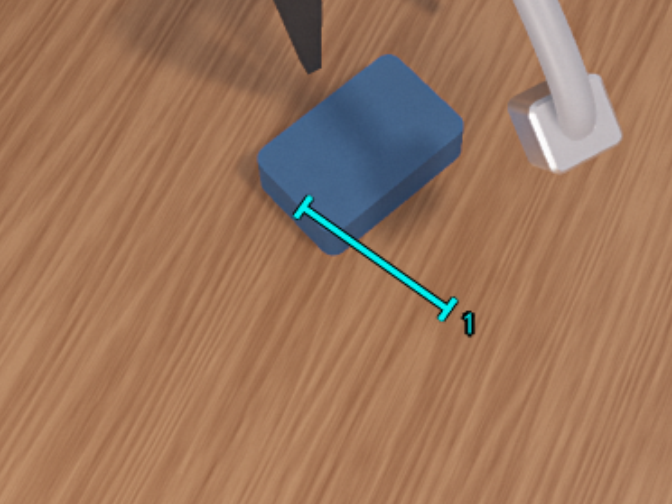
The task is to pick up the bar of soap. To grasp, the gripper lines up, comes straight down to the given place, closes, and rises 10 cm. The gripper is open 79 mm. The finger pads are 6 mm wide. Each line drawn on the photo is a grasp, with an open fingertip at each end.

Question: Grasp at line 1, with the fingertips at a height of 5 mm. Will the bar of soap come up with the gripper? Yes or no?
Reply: No
